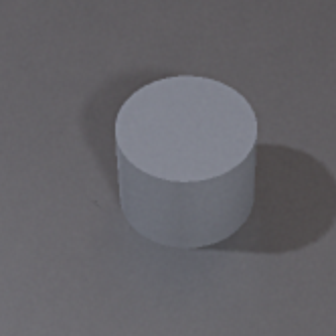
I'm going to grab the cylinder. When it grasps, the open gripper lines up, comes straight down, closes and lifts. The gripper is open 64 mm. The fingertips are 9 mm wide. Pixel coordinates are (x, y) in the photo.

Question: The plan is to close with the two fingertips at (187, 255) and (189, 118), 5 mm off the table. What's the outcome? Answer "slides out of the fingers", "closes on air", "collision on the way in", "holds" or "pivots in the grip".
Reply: holds
